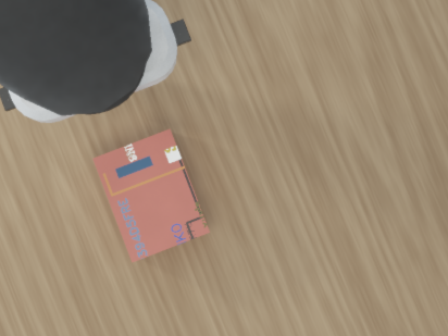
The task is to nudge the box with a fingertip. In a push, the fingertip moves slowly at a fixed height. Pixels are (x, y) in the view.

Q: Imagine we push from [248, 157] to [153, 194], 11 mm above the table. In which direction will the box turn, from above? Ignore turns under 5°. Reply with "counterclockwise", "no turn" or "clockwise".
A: no turn
